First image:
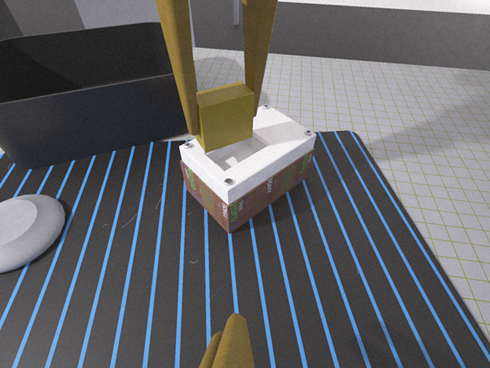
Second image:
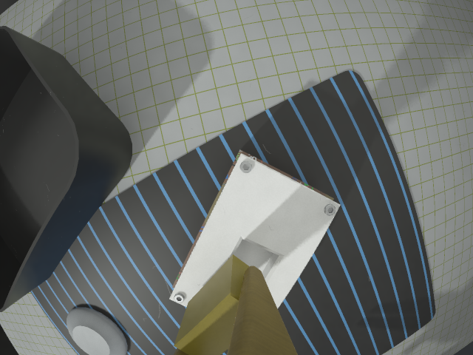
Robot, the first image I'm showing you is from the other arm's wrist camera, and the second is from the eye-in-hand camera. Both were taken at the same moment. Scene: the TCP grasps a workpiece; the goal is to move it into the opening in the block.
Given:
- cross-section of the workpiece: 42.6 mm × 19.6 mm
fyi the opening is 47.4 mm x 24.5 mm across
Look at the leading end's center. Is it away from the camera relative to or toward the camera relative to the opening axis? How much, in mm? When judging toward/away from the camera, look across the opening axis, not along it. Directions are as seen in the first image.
away, 3.7 mm

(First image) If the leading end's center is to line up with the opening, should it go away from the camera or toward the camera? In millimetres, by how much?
toward, 3.7 mm

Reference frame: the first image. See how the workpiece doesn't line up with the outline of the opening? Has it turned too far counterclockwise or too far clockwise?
clockwise

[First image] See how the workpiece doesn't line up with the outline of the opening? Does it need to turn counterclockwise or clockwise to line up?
counterclockwise

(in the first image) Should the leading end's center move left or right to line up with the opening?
right

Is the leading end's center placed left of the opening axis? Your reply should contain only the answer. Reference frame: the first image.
yes
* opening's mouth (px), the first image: (237, 148)
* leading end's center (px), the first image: (224, 138)
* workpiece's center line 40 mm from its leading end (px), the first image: (222, 94)
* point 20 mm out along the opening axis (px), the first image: (237, 129)
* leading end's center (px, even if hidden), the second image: (223, 288)
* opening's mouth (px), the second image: (242, 280)
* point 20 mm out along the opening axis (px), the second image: (243, 298)
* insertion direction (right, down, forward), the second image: [0.01, -0.10, 0.99]
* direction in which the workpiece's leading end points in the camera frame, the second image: [0.01, -0.10, 0.99]
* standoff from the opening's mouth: 7.7 mm
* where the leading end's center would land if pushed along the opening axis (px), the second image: (223, 282)
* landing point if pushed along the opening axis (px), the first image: (224, 145)

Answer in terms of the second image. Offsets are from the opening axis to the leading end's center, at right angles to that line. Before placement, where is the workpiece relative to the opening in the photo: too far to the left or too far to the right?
It's too far to the left.
